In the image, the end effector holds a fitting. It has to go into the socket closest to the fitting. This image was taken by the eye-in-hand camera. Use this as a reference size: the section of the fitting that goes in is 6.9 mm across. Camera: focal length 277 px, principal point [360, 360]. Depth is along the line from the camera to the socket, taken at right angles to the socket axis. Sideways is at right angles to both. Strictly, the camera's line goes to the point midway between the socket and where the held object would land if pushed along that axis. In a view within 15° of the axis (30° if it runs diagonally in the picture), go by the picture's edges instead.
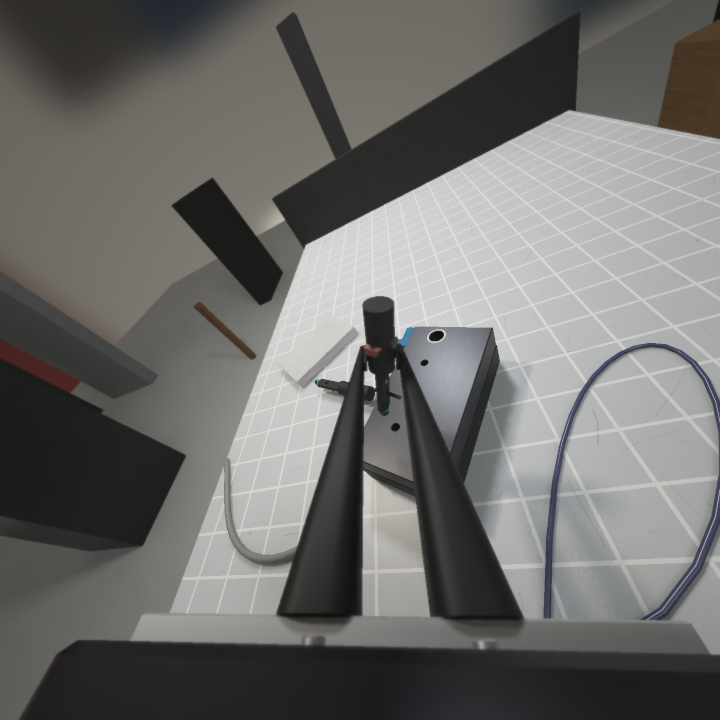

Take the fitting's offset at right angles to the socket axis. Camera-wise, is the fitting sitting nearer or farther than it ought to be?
nearer

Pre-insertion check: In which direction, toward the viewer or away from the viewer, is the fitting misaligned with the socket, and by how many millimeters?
Toward the viewer, 4.1 mm

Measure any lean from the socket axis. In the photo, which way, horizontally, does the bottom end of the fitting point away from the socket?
Left

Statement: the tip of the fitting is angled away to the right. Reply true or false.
false
